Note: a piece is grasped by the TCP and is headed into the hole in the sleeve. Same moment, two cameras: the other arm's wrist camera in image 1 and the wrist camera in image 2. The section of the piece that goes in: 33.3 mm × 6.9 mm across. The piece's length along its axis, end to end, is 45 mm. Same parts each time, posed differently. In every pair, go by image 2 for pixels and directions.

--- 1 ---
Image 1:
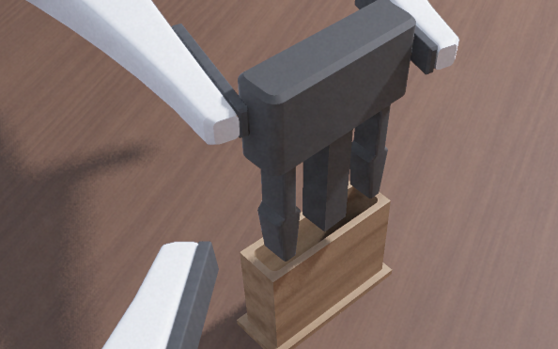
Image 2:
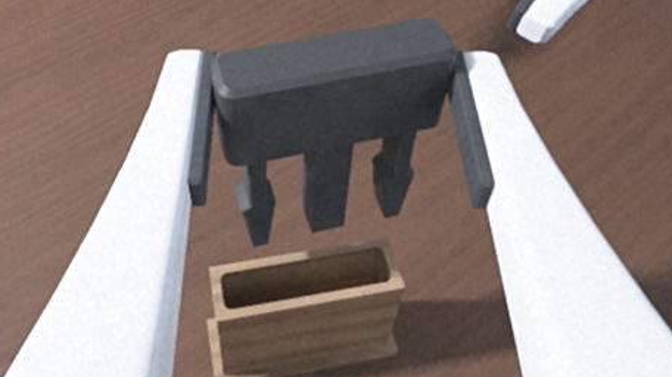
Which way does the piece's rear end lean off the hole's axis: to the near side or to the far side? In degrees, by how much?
Far side, 0.4 degrees

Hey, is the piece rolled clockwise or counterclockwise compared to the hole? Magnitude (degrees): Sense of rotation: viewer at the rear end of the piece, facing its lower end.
Counterclockwise, 2.8 degrees
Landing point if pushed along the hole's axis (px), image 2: [319, 246]

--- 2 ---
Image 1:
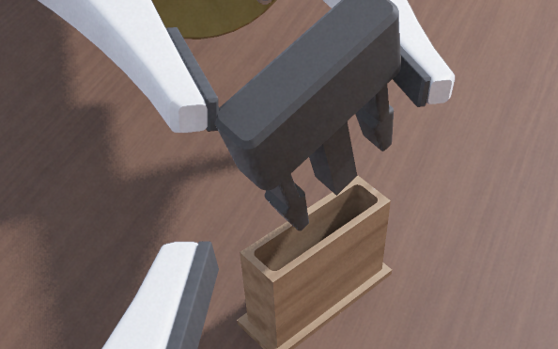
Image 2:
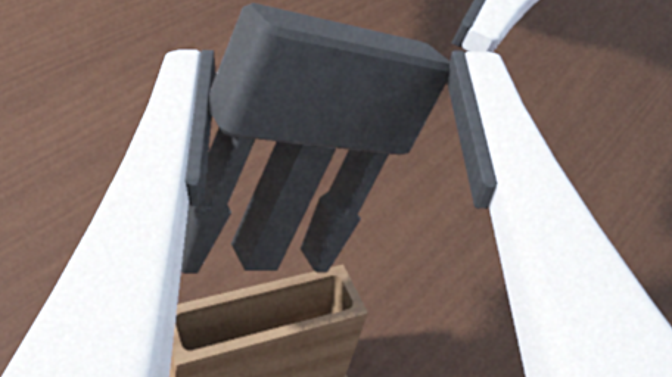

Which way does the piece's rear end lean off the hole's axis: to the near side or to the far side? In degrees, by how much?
Far side, 17.0 degrees

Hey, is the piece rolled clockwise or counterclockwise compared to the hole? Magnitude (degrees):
Counterclockwise, 1.0 degrees
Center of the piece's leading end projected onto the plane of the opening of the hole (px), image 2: [244, 308]

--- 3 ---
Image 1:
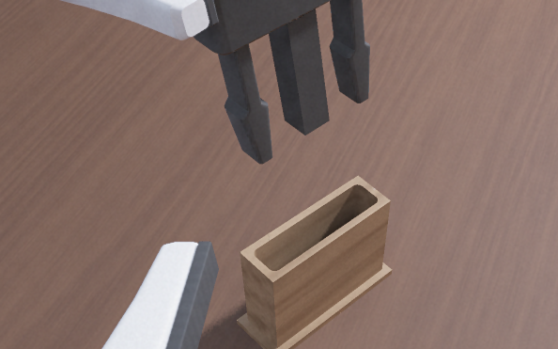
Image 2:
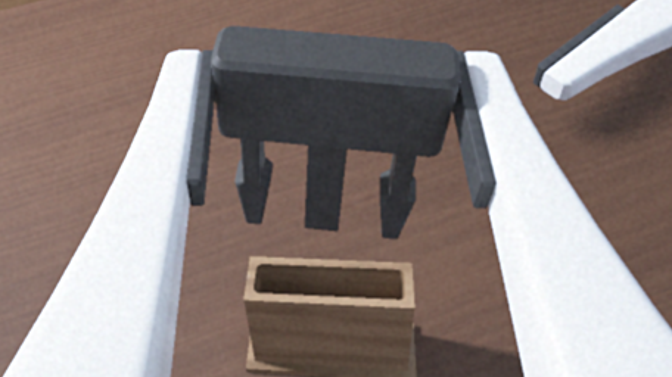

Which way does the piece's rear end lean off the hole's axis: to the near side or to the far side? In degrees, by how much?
Near side, 5.7 degrees

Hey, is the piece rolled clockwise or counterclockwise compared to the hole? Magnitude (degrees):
Clockwise, 2.0 degrees
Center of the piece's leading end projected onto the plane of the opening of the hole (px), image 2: [325, 297]

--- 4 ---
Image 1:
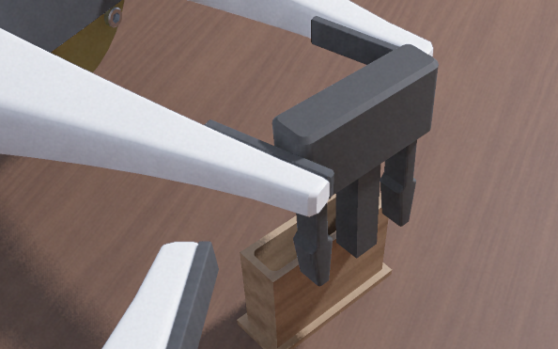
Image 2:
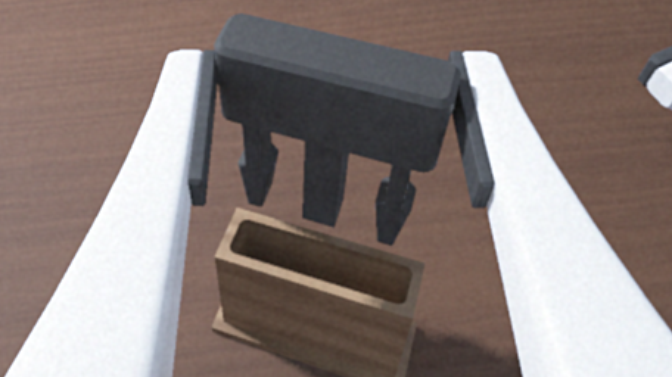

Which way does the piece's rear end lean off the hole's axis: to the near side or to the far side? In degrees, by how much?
Near side, 2.5 degrees

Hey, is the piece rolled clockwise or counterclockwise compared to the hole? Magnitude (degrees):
Counterclockwise, 0.1 degrees
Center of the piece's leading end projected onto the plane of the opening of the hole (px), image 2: [322, 211]
